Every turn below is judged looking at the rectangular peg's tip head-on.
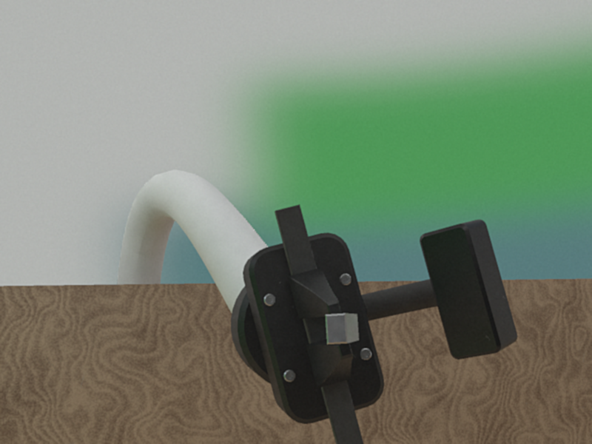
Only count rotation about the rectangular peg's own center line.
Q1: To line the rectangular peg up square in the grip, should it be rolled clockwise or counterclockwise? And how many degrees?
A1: counterclockwise, 10.8°
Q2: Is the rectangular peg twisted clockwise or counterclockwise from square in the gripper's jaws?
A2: clockwise
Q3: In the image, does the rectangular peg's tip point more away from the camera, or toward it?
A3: toward
